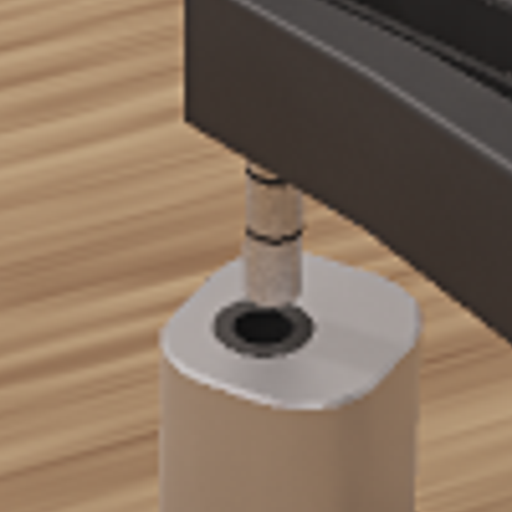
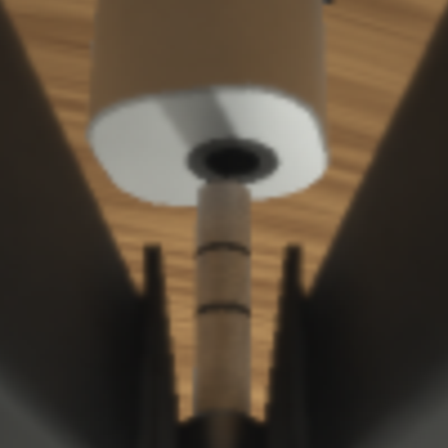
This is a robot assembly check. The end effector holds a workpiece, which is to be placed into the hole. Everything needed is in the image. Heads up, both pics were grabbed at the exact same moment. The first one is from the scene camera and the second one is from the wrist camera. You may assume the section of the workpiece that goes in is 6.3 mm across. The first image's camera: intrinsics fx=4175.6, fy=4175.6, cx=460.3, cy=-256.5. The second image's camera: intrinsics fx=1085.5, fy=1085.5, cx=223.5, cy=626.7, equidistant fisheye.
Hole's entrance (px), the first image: (263, 327)
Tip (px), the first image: (272, 296)
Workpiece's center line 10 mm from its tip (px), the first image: (274, 220)
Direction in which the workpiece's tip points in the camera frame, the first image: [-0.04, 0.89, 0.46]
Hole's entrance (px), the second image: (232, 162)
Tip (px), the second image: (223, 187)
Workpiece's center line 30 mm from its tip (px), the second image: (222, 426)
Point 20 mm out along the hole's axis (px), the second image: (231, 312)
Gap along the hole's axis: 4 mm
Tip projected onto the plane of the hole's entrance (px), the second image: (223, 160)
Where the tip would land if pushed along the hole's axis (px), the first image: (271, 324)

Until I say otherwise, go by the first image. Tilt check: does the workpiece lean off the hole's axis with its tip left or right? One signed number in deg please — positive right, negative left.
0

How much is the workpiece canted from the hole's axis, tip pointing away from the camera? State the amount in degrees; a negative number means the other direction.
0

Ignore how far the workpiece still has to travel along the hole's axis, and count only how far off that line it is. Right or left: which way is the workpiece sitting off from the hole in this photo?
right

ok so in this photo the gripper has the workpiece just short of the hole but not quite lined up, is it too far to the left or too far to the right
too far to the right
